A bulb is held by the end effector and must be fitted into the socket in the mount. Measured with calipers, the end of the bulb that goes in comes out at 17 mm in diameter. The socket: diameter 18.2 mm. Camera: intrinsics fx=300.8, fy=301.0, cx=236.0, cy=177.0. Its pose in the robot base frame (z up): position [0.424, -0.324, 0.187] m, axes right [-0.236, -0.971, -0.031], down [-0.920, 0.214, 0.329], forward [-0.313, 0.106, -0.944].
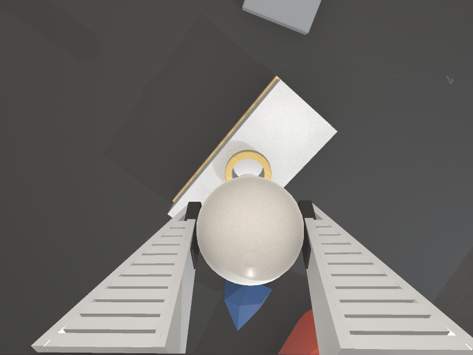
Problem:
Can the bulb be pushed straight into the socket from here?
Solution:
Yes. It's lined up and straight, so guide it straight in.
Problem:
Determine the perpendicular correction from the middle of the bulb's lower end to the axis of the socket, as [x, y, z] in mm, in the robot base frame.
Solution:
[0.5, -0.1, 0.0]
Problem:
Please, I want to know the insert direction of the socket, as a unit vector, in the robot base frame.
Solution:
[0.00, 0.00, -1.00]
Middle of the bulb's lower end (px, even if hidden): [248, 189]
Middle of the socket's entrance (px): [248, 174]
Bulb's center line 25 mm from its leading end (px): [249, 211]
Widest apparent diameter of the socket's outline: 33 px
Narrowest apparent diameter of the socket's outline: 31 px
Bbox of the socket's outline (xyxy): [231, 158, 264, 189]
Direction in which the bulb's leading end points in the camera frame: [0.02, -0.33, 0.94]
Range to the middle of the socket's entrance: 16.7 cm
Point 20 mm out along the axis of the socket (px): [248, 187]
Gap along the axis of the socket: 21 mm
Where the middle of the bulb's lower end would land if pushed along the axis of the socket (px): [248, 175]
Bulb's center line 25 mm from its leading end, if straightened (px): [248, 211]
